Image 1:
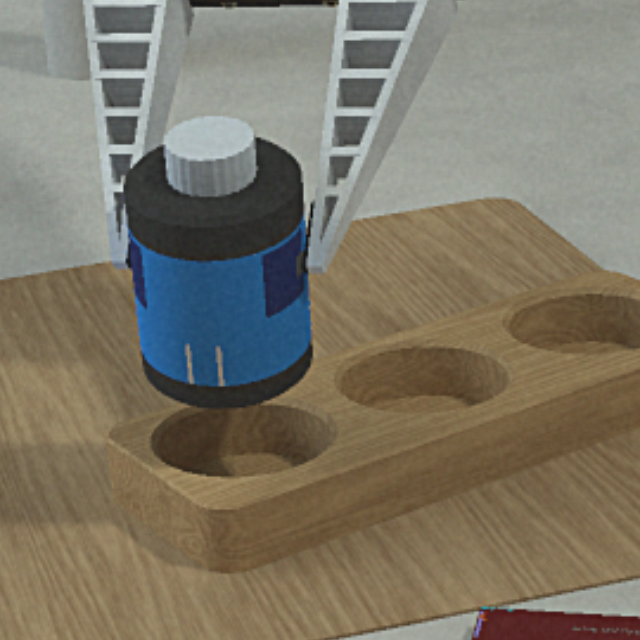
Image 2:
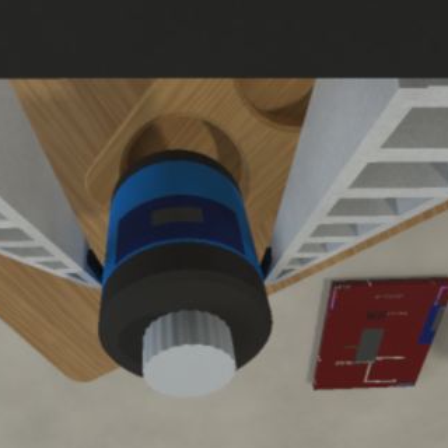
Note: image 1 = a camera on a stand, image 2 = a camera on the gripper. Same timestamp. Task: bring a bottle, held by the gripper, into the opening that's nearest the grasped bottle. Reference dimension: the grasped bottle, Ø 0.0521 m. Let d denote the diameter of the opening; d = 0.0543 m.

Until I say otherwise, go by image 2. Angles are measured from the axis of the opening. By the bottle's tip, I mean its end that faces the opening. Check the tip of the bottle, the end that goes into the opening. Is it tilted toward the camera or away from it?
Toward the camera

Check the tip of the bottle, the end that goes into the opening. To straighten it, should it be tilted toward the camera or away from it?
Away from it

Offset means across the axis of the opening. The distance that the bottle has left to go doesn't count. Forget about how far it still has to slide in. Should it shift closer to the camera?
Yes

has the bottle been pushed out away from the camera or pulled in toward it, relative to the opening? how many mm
pushed out away from the camera, 1.8 mm

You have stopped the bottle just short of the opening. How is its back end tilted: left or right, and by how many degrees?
Right, 5°

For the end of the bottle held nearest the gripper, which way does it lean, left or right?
right

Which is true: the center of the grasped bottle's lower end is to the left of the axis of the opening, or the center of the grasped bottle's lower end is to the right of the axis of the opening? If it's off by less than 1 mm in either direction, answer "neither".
Left

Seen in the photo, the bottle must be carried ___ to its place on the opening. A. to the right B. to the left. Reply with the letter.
A

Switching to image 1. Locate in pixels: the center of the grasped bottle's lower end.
(227, 362)

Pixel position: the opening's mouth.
(243, 434)

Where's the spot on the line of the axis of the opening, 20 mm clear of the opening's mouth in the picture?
(238, 375)

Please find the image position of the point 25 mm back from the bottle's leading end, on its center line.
(222, 294)

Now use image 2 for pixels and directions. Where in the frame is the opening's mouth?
(185, 183)

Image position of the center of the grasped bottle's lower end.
(177, 209)

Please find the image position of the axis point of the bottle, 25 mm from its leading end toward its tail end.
(180, 249)

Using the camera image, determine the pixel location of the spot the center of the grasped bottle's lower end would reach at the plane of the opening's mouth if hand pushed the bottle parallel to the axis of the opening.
(179, 187)

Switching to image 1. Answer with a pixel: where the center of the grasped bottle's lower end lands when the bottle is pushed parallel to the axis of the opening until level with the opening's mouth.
(234, 436)

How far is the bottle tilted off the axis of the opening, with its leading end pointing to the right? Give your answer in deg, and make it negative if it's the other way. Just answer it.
0
